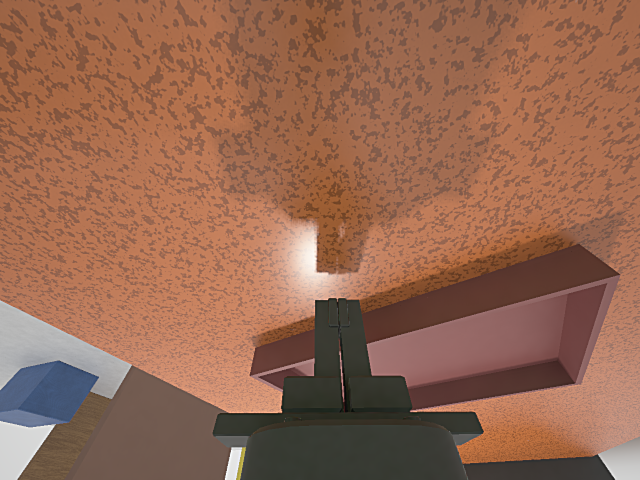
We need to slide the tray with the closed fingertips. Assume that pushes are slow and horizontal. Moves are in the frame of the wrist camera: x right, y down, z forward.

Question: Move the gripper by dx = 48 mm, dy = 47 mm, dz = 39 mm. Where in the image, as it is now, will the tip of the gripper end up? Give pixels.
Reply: (402, 357)

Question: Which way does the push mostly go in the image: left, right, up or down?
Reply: right

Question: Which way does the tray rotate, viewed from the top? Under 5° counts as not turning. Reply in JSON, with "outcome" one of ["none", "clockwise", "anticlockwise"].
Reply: {"outcome": "none"}

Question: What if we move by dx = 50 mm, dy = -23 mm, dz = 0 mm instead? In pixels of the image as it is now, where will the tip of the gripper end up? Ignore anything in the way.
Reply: (431, 260)

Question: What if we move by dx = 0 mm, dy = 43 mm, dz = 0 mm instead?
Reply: (336, 387)
